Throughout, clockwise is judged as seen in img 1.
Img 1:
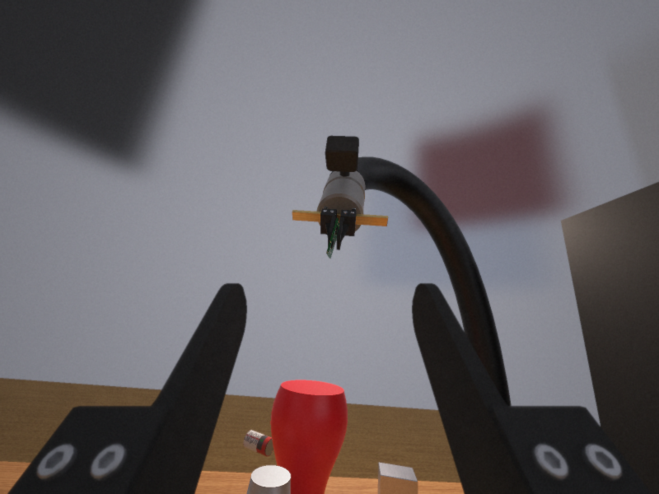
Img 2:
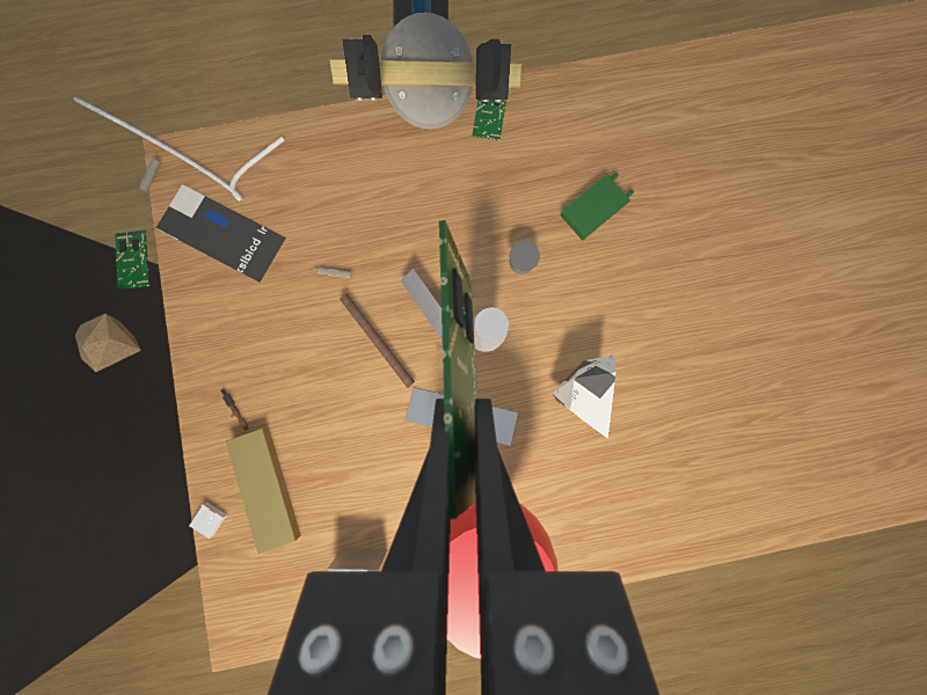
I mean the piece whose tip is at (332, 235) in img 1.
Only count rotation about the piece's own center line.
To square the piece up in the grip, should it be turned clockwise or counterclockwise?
counterclockwise

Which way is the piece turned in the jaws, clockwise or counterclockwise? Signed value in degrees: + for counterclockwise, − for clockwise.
-12
